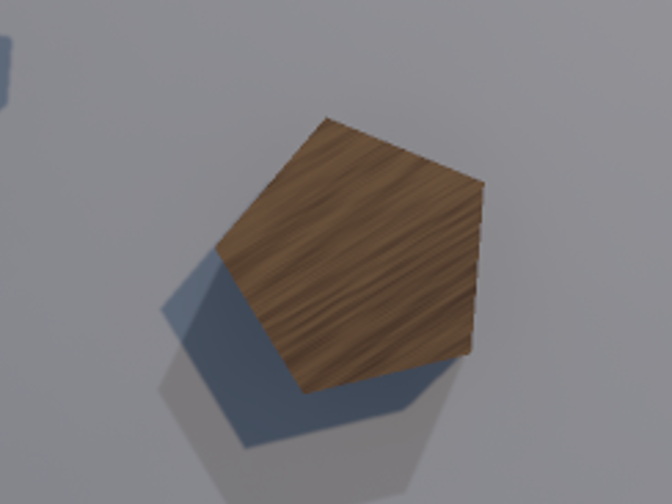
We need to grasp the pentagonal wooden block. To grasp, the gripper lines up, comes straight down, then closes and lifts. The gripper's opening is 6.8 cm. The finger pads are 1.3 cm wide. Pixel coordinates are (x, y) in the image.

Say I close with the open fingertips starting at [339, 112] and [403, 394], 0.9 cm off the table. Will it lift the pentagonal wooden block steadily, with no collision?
Yes.
